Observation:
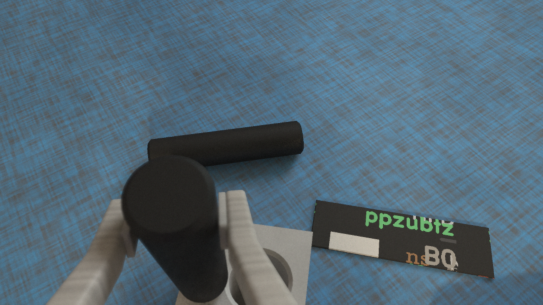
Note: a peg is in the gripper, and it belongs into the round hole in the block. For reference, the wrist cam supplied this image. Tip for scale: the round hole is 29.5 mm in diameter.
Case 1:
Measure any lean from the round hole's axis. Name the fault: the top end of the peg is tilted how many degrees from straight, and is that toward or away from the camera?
9 degrees toward the camera

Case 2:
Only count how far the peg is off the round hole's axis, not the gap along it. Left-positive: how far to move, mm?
-25.6 mm

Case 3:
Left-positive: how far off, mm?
25.6 mm

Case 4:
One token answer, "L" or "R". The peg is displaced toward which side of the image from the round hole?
L

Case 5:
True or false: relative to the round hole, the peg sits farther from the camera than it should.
True
